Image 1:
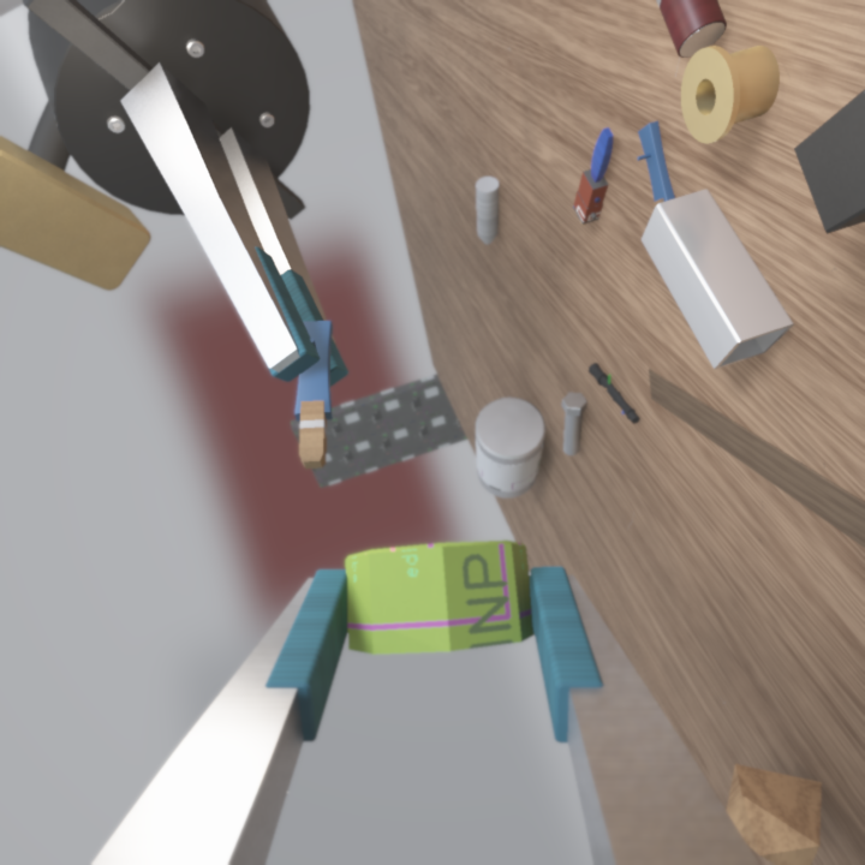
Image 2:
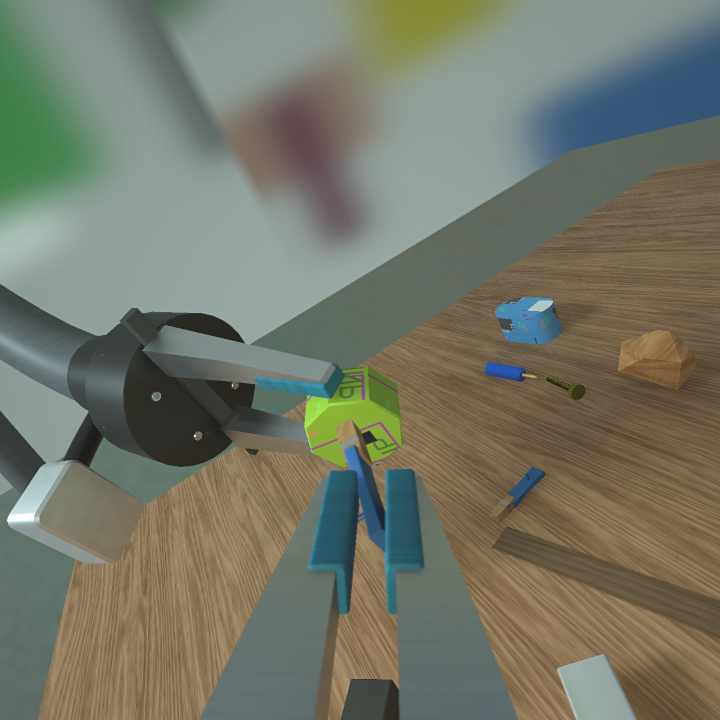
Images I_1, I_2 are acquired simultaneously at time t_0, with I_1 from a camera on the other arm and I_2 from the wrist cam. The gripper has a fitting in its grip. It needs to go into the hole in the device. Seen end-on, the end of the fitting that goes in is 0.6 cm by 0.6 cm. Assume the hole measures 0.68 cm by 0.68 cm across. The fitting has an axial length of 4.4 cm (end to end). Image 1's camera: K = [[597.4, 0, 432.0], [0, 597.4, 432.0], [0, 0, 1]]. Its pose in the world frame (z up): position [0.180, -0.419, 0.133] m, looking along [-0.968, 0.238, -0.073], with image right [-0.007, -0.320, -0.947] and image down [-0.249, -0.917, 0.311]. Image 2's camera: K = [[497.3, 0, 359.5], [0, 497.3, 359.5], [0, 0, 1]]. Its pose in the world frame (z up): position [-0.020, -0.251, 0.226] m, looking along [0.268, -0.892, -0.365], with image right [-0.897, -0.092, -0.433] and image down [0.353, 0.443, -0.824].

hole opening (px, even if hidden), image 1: (449, 549)
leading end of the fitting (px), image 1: (312, 465)
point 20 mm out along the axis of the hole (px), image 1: (442, 463)
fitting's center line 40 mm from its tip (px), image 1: (315, 337)
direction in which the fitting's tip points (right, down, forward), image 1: [0.08, 0.88, -0.47]
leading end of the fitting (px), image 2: (347, 426)
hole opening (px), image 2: (366, 438)
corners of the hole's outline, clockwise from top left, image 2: (354, 436), (369, 430), (377, 440), (362, 446)
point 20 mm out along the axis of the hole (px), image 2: (367, 480)
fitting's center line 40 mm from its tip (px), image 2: (380, 528)
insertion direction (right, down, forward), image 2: [-0.02, -0.63, 0.77]
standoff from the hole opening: 24 mm
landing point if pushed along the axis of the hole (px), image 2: (347, 376)
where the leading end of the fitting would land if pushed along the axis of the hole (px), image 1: (315, 561)

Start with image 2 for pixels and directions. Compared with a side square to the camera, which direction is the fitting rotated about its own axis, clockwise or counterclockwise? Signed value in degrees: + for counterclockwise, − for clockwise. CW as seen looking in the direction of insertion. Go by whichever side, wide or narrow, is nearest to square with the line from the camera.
17.2

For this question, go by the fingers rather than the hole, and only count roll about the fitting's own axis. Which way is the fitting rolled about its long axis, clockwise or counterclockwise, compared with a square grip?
counterclockwise

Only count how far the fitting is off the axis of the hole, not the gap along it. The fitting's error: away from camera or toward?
Toward the camera.

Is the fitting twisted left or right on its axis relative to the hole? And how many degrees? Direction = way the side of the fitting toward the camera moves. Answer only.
0.0°

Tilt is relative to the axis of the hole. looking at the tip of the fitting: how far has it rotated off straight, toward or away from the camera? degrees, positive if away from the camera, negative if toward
+6.3°

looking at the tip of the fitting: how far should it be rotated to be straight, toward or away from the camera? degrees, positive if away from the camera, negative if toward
-6.3°

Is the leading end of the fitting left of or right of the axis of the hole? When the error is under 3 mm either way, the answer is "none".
left

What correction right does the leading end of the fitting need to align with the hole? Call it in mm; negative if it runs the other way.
7
